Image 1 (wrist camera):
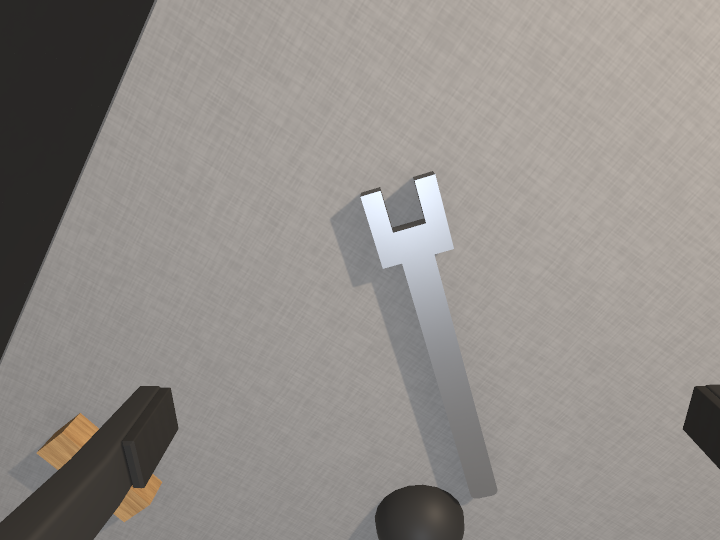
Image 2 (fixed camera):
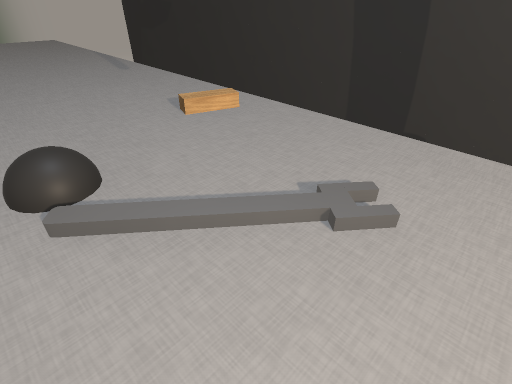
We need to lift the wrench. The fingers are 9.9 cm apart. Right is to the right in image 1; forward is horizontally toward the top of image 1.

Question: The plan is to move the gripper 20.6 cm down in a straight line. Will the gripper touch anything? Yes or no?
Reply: Yes
